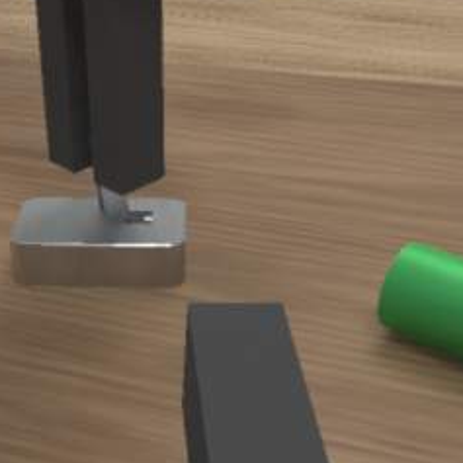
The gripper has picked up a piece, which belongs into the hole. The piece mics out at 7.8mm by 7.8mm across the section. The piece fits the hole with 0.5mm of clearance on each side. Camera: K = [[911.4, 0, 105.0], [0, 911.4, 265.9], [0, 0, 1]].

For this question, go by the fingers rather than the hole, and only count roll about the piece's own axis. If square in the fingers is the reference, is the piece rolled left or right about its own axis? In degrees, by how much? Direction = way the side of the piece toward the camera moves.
Unclear from this view: probably between 33 degrees left and 6 degrees right. A closer look or another angle would help.

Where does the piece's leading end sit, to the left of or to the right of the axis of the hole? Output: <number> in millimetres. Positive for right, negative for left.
-8

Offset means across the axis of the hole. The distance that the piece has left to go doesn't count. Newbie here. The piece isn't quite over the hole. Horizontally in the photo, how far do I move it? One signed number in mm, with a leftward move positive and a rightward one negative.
-8 mm

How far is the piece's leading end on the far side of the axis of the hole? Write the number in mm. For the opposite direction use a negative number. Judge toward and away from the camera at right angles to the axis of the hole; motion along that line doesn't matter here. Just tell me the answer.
5

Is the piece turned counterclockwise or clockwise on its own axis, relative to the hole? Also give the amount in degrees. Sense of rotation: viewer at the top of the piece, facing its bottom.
Can't tell exactly from this view: probably between 15 degrees counterclockwise and 54 degrees counterclockwise. A closer look or another angle would help.

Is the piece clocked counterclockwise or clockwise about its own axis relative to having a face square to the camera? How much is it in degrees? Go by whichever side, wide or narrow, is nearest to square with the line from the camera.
Unclear from this view: probably between 9 degrees counterclockwise and 48 degrees counterclockwise. I'd look again from closer, or from another side.

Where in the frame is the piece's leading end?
[114, 209]

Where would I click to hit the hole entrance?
[138, 217]

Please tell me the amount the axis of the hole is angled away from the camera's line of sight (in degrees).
65

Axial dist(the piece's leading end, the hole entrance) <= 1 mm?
Yes

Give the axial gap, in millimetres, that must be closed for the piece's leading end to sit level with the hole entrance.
1 mm

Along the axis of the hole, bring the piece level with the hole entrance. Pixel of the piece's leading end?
[114, 211]

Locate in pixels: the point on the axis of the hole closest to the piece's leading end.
[138, 215]

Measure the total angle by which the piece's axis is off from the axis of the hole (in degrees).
7
